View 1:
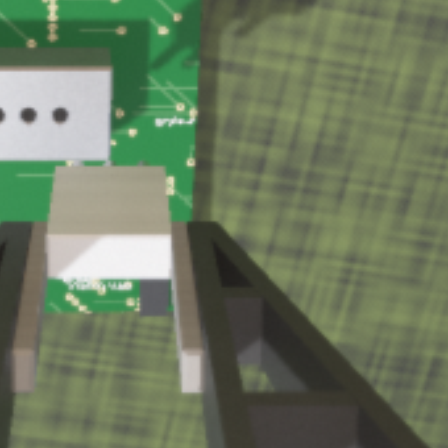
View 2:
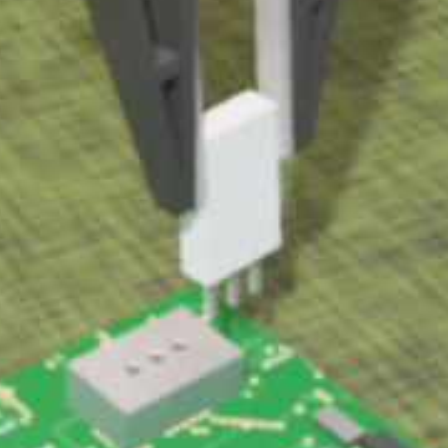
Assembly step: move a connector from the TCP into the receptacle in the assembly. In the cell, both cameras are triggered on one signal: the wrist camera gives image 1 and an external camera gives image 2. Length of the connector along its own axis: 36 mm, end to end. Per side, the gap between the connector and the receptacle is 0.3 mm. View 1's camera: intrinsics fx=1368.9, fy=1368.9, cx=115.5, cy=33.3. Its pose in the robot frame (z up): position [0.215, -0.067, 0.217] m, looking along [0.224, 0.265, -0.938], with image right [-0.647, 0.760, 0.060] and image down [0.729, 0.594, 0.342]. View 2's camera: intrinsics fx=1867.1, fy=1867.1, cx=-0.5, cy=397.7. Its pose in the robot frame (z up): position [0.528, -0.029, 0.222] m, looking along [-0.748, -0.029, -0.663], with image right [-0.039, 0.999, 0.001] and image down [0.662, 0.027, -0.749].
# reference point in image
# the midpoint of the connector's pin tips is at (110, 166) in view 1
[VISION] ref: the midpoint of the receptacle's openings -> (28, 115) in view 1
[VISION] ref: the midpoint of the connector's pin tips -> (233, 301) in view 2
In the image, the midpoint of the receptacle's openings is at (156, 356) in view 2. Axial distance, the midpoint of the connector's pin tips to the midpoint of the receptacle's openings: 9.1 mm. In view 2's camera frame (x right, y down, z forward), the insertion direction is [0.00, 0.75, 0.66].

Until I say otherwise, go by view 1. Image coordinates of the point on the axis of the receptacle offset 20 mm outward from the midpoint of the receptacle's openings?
(28, 170)
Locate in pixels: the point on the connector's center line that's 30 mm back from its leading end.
(109, 239)
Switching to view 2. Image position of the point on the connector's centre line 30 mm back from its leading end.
(226, 149)
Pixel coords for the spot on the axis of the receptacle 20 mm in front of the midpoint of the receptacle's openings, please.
(163, 264)
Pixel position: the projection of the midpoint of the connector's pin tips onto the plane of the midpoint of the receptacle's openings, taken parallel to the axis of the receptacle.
(229, 342)
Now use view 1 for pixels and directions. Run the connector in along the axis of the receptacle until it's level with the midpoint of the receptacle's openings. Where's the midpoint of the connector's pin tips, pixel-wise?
(107, 142)
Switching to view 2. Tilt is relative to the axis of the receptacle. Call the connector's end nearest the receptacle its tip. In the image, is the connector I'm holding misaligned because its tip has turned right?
Yes
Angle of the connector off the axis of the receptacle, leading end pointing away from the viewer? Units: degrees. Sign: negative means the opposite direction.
-2
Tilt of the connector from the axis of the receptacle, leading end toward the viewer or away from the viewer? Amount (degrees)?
Toward, 2°
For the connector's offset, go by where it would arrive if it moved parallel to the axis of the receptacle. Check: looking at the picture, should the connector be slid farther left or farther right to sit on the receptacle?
Farther left
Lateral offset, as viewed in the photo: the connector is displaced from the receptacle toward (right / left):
Right
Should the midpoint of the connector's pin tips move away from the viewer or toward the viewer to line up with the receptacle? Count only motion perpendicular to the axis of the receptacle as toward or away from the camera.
Toward
